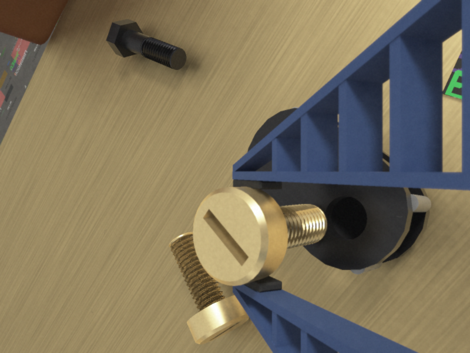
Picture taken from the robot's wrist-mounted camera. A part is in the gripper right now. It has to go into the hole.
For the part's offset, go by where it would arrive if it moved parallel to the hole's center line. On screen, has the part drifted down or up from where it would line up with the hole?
Down

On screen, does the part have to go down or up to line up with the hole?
Up

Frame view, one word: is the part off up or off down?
down

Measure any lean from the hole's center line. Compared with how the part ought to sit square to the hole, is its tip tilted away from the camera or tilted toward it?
Toward it

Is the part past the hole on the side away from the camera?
Yes

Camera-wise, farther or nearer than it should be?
Farther

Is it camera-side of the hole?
No.

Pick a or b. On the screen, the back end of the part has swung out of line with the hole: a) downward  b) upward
a
